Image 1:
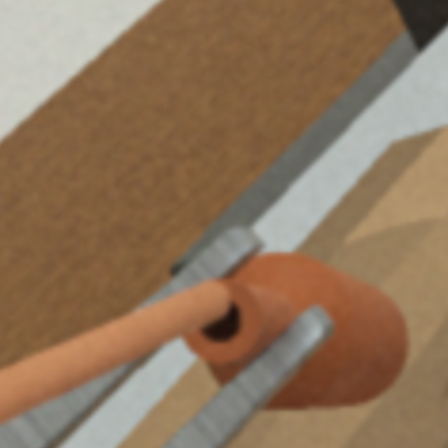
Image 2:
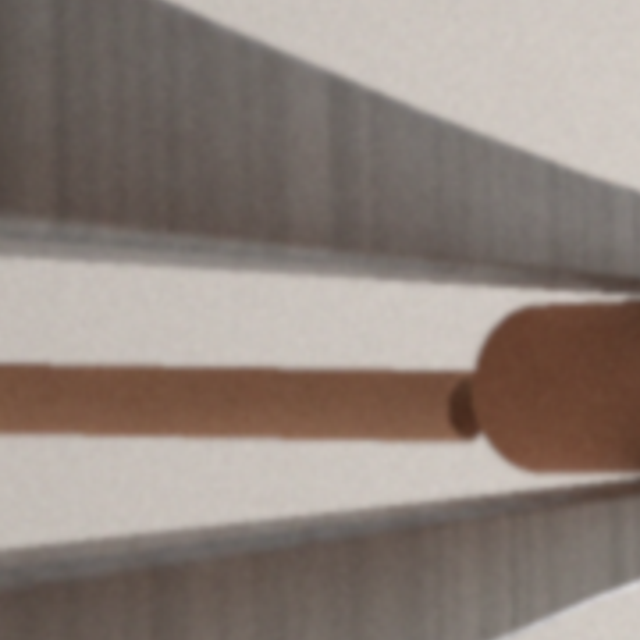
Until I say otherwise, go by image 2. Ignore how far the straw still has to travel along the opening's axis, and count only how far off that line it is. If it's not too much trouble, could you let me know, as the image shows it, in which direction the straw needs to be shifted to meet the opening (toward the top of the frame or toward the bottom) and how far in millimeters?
Toward the top of the frame, 1.0 mm
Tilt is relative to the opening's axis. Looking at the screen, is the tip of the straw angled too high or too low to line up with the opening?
Too low
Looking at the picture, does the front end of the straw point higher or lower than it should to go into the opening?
lower
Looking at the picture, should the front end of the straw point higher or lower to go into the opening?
higher
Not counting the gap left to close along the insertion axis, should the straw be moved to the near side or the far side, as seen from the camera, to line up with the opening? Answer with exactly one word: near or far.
near
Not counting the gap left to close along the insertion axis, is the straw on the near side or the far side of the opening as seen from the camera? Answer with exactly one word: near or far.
far
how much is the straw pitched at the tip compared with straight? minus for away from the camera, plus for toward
-17°
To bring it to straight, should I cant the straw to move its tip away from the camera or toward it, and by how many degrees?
Tip toward the camera, 17°
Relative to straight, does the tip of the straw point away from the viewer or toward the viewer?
away
